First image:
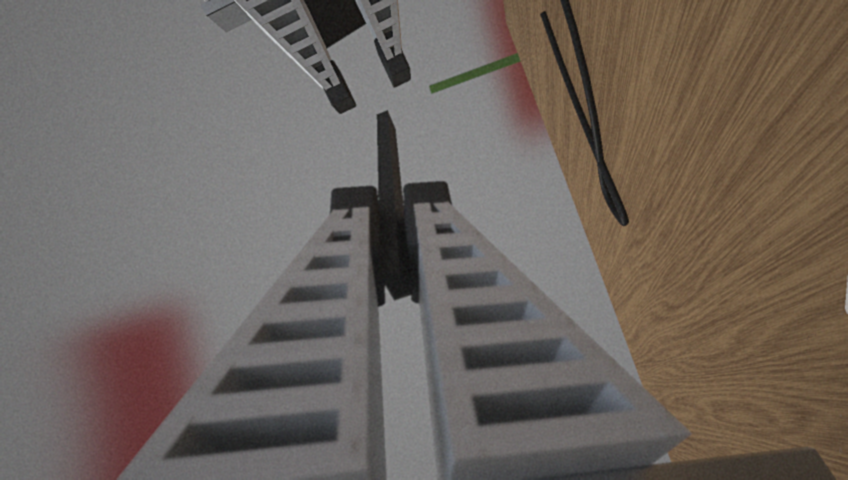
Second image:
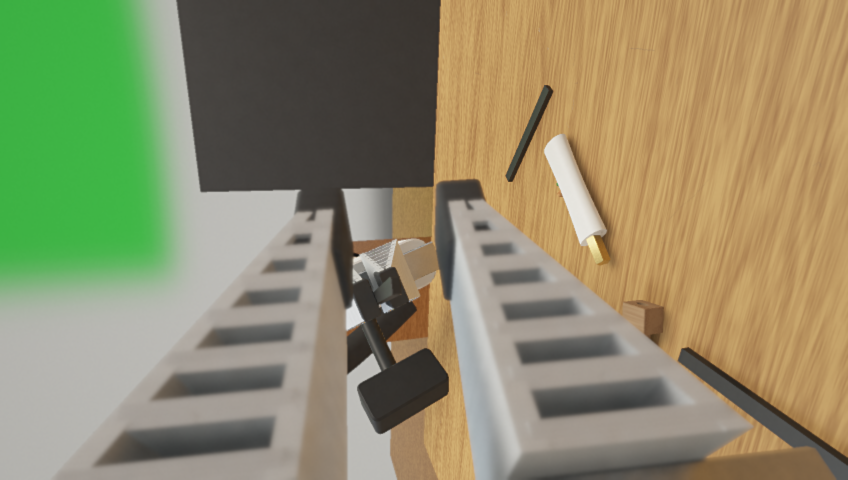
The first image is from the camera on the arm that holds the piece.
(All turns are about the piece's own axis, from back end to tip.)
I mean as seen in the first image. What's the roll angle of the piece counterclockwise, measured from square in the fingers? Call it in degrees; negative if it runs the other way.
19
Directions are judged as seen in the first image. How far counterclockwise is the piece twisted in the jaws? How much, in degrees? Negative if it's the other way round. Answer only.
19
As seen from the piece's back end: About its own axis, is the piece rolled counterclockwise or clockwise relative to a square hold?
Counterclockwise
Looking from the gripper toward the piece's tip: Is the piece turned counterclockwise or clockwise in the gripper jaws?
Counterclockwise
